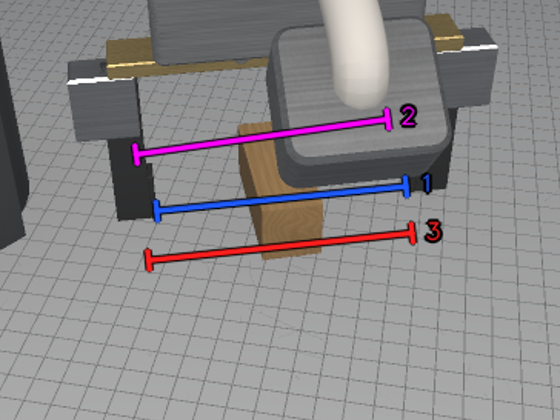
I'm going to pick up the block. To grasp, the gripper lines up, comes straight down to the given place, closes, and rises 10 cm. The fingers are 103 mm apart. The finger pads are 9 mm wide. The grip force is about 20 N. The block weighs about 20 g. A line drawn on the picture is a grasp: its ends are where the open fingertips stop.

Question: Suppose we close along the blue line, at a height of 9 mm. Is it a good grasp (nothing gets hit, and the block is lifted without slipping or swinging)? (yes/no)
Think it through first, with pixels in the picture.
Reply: Open fingertips: (156, 211) and (406, 186)
Way in: clear.
The fingers overlap it by 16 mm from their tips.
Width at the pads: 23 mm
Once gripped, the pads press on it head-on.
Weight: about 20 g
Center of mass: (278, 186), 4 mm horizontally from the middle of where it's gripped
The pads can hold that.
Answer: yes
